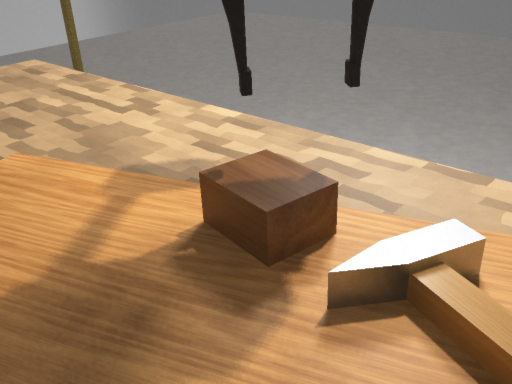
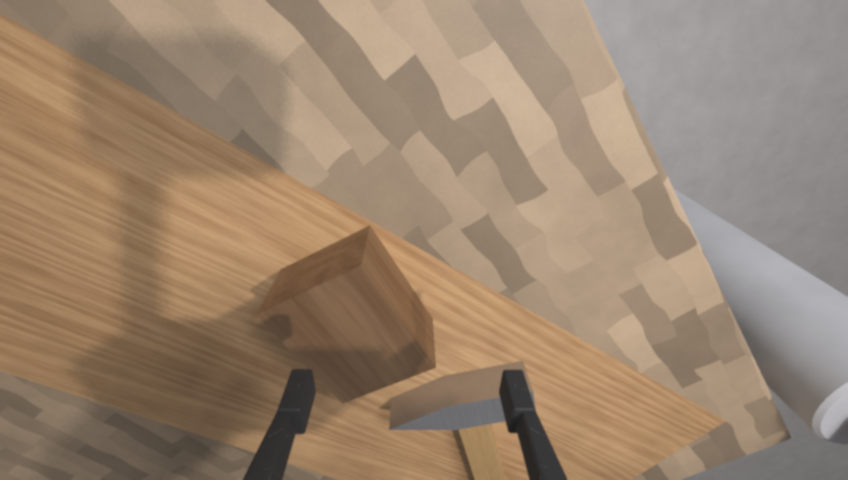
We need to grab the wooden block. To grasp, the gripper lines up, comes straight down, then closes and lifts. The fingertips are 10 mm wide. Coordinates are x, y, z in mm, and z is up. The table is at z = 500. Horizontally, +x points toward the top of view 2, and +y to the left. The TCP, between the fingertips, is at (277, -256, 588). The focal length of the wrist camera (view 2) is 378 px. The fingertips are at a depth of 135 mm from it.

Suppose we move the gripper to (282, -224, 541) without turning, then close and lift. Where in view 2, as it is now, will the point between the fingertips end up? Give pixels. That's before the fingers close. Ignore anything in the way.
(340, 291)

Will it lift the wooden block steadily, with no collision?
No.
